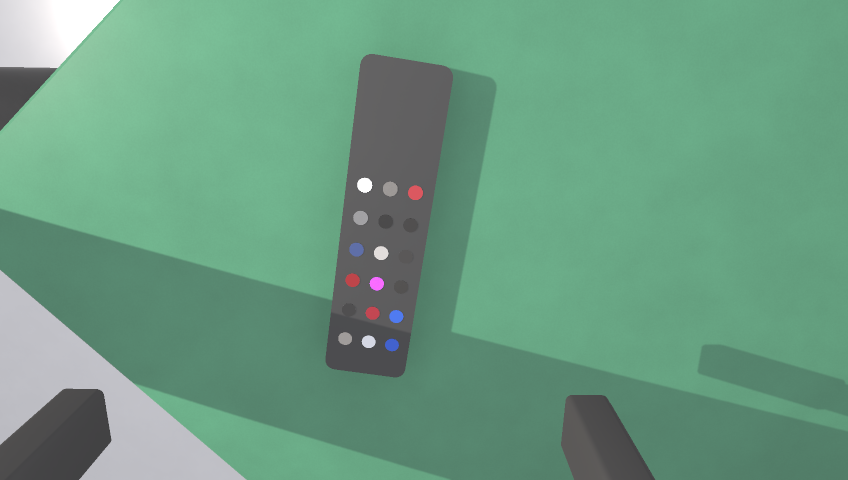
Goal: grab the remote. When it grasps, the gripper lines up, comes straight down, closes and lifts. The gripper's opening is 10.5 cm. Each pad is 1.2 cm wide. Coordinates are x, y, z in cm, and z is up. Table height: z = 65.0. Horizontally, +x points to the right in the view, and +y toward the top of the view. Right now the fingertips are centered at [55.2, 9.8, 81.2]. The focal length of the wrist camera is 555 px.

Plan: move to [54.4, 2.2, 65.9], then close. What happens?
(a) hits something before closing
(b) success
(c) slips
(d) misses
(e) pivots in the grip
c

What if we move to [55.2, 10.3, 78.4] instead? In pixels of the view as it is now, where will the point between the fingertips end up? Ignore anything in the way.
[350, 341]

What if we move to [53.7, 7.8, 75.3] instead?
[320, 367]

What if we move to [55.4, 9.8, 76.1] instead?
[367, 325]

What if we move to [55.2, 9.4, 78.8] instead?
[349, 379]

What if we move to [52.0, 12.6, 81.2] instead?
[185, 303]

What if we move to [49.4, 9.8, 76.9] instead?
[168, 336]

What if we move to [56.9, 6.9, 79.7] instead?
[414, 477]
